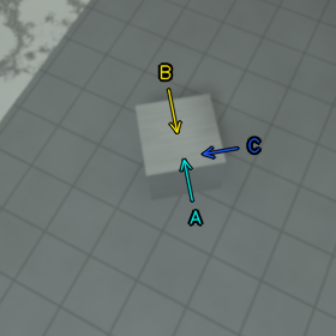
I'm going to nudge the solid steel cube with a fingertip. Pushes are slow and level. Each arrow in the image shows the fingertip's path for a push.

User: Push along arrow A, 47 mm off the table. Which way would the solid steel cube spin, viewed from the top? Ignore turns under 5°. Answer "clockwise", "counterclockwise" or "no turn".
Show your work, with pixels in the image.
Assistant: The push goes from [192, 200] to [184, 160].
In the image, it goes mostly up.
The center of mass is at [179, 148]. Projected to the push's height, it's at [179, 137].
The push's line passes through the center of mass.
Pushing up, through the center of mass, slides it with almost no turn.
Answer: no turn
